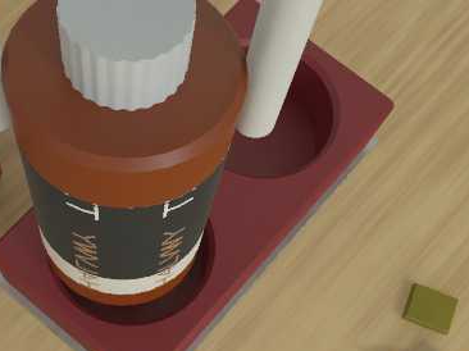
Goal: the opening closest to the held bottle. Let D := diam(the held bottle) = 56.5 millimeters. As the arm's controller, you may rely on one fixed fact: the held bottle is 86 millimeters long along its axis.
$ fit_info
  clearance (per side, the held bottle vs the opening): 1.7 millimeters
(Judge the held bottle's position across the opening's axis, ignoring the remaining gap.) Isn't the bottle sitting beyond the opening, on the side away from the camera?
Yes
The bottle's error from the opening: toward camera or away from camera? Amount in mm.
Away from camera, 0.8 mm.
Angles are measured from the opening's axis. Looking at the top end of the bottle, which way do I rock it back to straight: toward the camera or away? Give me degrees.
Toward the camera, 4°
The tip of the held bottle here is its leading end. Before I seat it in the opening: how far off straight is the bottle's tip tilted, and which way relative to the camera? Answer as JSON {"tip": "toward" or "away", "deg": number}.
{"tip": "toward", "deg": 4}
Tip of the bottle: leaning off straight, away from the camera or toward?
Toward
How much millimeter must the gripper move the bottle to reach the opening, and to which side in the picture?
3.6 mm to the right
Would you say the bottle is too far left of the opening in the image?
Yes
